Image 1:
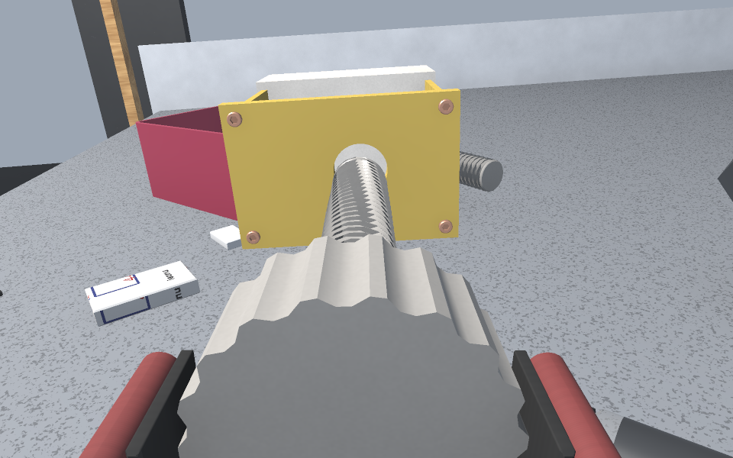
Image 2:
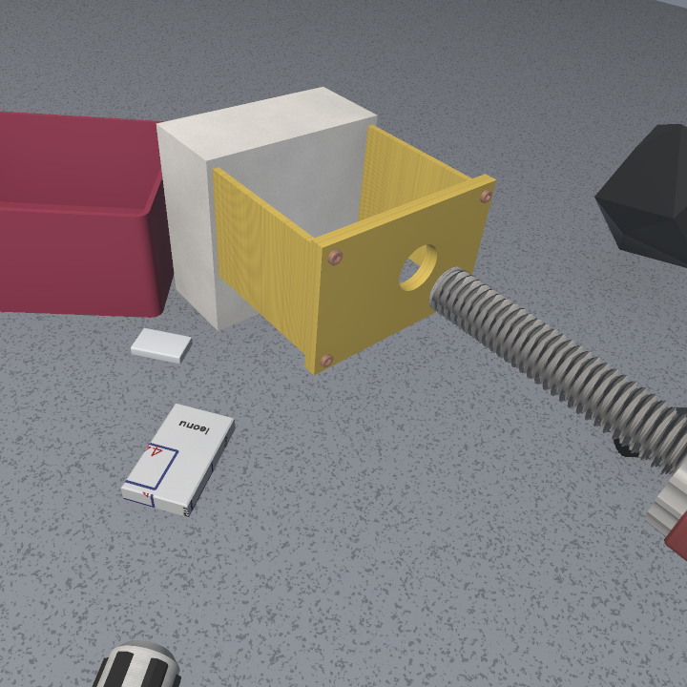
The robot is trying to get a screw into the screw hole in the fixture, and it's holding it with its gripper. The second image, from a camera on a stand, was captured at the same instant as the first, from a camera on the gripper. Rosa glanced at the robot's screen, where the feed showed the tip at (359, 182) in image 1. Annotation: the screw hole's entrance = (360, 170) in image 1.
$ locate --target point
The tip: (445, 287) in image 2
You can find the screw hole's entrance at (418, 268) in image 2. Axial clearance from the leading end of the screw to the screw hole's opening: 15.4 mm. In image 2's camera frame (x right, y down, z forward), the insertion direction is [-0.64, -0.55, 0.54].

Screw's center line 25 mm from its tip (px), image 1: (359, 205)
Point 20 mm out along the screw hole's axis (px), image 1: (360, 185)
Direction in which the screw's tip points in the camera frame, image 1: [-0.01, -0.38, 0.92]
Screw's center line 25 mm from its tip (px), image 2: (494, 321)
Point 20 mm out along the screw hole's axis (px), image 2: (454, 293)
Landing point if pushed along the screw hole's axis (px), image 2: (417, 268)
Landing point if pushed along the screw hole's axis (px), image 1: (359, 170)
